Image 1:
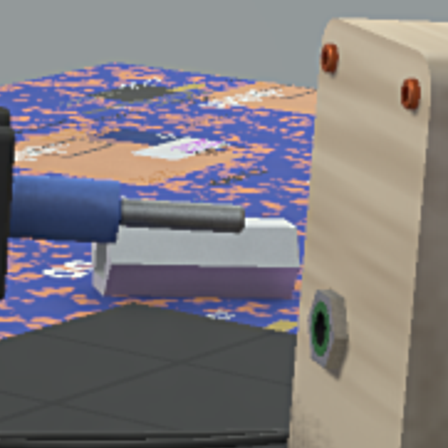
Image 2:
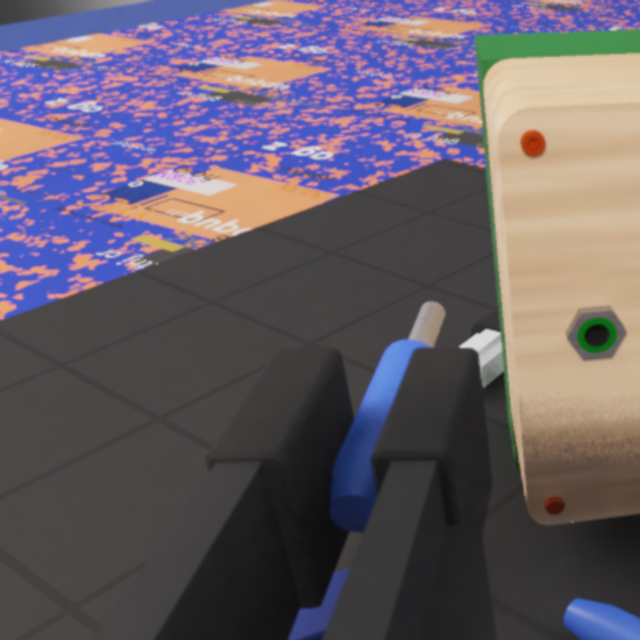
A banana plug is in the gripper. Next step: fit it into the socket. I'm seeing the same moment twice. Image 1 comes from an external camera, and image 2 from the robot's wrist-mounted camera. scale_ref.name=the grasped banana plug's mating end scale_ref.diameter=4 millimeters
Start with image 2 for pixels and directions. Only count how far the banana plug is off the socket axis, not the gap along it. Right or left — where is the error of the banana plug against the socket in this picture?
Left
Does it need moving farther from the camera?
Yes.
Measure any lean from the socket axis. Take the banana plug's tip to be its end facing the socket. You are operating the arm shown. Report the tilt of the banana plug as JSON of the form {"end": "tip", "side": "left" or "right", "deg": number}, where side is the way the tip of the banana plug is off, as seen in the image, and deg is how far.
{"end": "tip", "side": "right", "deg": 11}
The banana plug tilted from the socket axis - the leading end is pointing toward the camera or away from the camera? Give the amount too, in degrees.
Away, 1°
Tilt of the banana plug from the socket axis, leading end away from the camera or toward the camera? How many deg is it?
Away, 1°
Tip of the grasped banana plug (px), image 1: (244, 219)
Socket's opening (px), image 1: (320, 328)
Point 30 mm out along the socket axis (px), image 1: (103, 326)
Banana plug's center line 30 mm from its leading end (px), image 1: (32, 207)
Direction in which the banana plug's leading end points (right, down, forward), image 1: [1.00, 0.06, 0.08]
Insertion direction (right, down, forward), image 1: [0.96, 0.03, 0.27]
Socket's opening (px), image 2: (597, 335)
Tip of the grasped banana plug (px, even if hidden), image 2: (433, 310)
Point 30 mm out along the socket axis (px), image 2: (630, 427)
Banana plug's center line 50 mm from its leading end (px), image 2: (360, 501)
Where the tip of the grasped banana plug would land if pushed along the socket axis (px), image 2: (433, 303)
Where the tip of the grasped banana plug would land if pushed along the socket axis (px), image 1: (262, 220)
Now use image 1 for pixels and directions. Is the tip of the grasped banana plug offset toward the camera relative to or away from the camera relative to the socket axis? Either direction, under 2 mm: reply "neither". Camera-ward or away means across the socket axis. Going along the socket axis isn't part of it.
Away
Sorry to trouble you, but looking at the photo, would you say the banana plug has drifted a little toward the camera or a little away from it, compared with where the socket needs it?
away
